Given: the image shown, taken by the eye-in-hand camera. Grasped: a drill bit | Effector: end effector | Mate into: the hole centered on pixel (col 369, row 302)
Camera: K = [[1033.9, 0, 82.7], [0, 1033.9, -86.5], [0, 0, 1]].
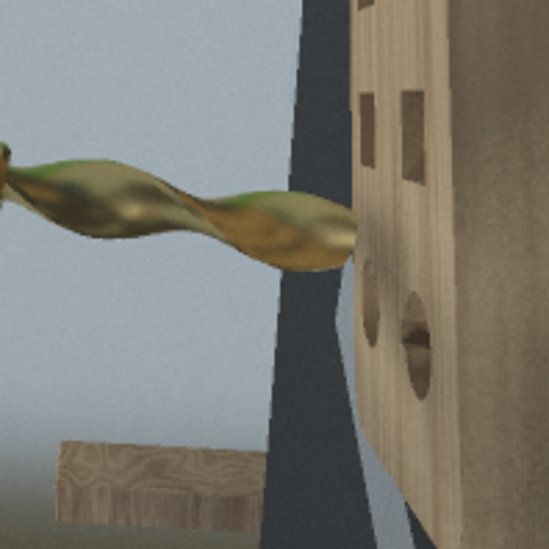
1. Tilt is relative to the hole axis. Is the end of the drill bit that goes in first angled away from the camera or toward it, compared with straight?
away
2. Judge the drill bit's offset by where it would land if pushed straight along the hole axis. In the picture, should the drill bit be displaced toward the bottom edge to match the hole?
Yes
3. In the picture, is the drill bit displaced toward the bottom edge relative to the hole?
No
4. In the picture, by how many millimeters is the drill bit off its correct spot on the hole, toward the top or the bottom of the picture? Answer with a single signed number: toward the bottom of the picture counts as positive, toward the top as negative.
-7.7 mm
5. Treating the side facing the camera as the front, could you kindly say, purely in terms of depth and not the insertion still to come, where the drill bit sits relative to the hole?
In front of it
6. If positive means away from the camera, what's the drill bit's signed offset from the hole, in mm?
-4.3 mm
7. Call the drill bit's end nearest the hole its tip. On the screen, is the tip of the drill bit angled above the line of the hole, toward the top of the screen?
No
